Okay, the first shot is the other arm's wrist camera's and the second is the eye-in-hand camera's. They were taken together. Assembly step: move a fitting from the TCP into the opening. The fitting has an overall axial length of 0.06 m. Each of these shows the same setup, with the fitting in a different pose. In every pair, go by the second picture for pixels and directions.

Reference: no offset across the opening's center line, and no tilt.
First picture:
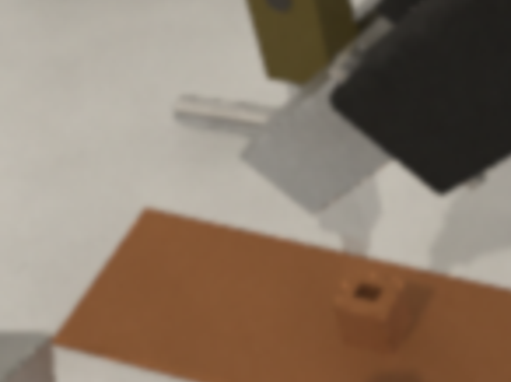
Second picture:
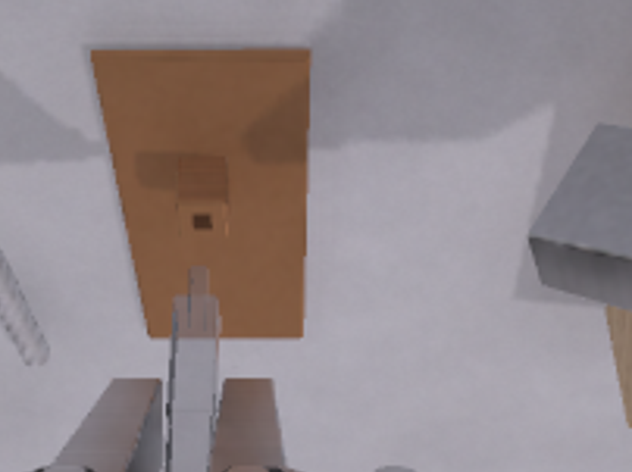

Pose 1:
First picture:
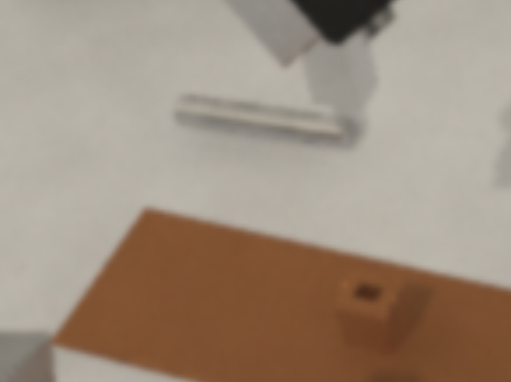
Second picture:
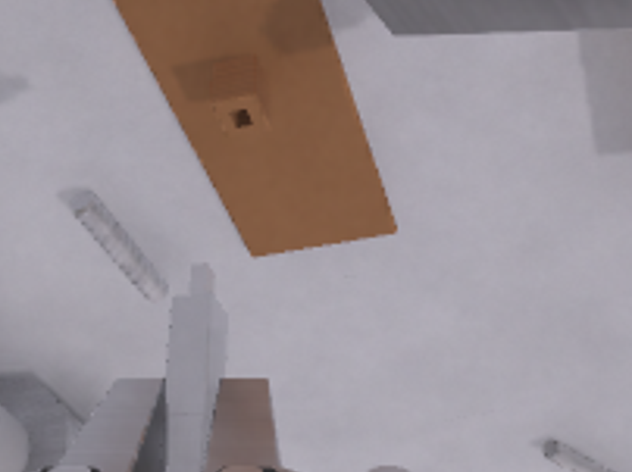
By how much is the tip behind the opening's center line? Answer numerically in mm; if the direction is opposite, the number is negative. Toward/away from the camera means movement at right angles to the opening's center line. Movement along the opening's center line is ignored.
1.2
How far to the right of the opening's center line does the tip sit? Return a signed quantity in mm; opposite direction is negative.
-5.0
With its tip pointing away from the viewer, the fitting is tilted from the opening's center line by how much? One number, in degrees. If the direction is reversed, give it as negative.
-3
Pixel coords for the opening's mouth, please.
(241, 118)
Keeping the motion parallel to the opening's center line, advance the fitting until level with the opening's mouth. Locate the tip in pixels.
(211, 122)

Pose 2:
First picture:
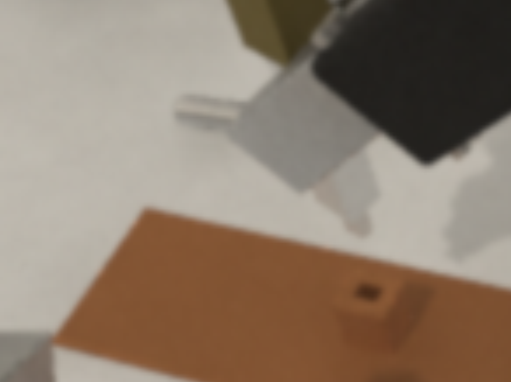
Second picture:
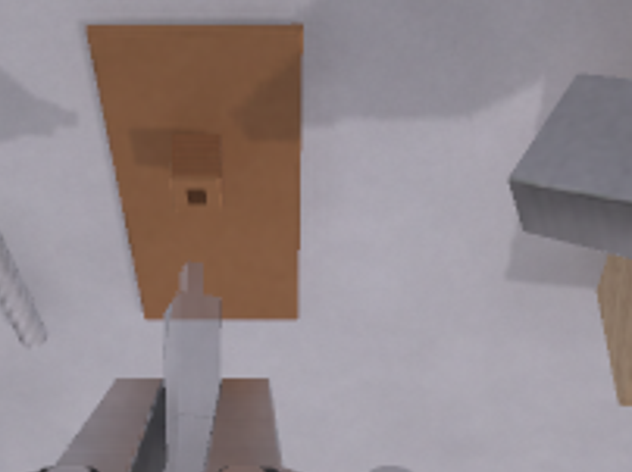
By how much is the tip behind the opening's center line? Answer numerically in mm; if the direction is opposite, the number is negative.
-1.2
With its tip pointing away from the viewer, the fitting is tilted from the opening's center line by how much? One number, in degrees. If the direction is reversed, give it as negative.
-4
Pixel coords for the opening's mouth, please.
(196, 197)
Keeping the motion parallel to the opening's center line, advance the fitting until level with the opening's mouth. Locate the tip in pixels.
(196, 192)

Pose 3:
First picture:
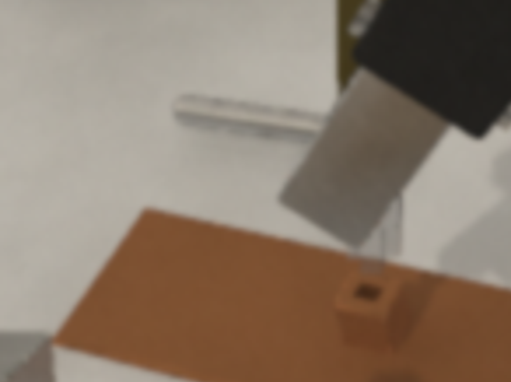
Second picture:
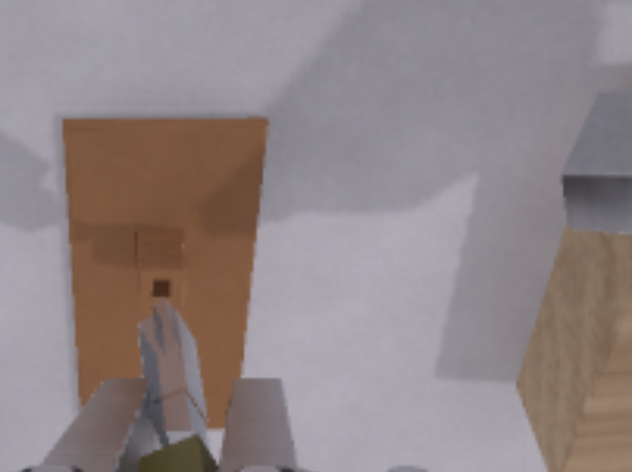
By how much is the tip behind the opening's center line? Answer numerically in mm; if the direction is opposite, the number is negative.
-1.6
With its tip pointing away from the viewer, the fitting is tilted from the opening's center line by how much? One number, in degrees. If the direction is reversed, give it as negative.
10
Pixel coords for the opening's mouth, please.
(161, 288)
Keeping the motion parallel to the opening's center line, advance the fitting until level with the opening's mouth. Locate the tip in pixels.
(161, 281)
